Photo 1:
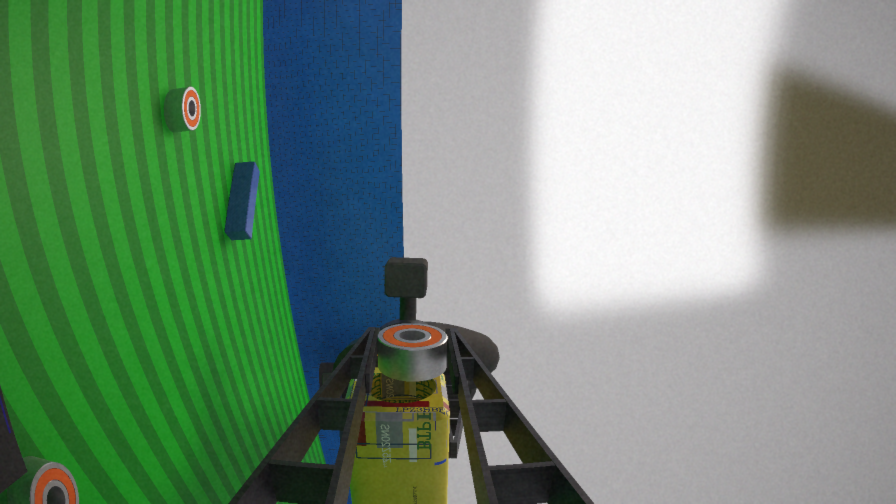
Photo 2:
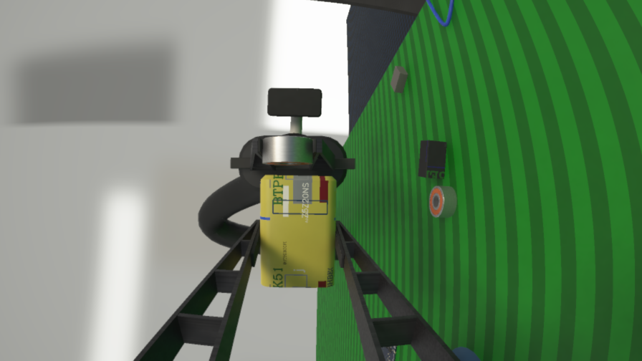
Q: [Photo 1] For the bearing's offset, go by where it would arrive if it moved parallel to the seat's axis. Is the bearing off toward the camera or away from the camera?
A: away from the camera

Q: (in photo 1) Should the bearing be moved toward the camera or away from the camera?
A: toward the camera

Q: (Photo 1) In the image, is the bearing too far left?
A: No

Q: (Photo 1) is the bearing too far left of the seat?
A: no
